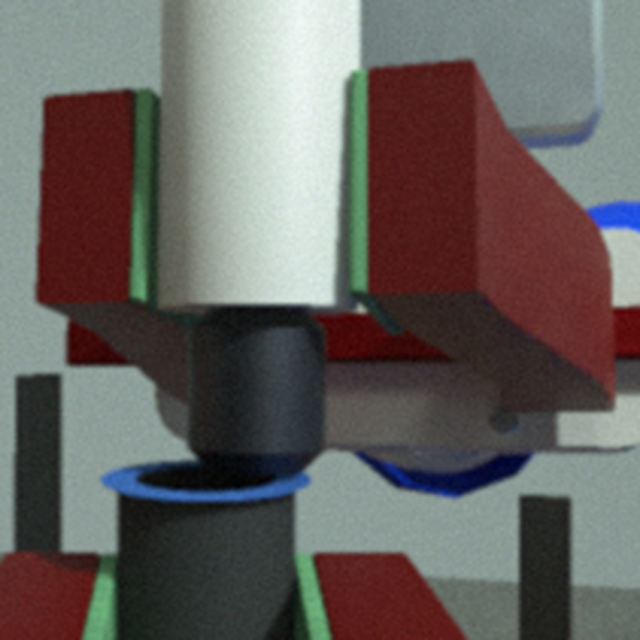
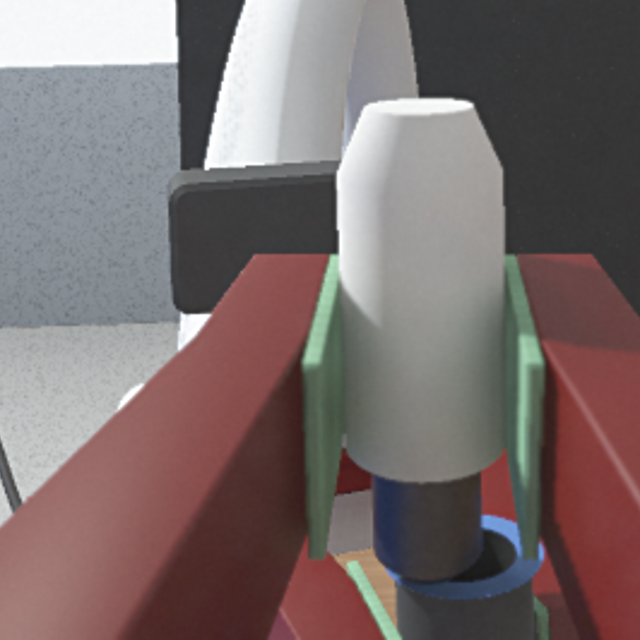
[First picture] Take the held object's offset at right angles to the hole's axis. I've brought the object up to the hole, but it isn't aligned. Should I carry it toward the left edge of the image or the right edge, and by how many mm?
The left edge, 4.3 mm
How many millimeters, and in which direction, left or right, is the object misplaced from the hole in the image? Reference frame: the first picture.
4.3 mm, right
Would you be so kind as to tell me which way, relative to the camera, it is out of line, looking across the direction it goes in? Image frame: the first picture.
Away from the camera
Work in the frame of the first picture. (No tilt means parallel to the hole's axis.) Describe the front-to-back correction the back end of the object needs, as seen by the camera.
Leaning toward the camera
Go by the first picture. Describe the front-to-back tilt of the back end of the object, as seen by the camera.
Leaning away from the camera
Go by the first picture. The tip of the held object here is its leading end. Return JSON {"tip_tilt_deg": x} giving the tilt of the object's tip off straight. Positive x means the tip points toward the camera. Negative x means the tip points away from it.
{"tip_tilt_deg": 6}
